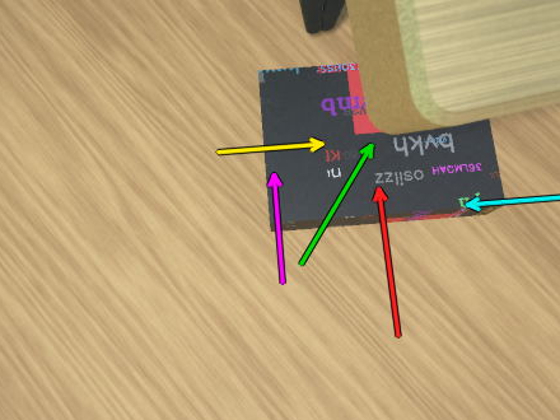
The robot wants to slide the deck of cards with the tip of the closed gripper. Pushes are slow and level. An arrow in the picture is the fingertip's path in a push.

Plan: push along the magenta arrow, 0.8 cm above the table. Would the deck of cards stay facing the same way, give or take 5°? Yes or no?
No
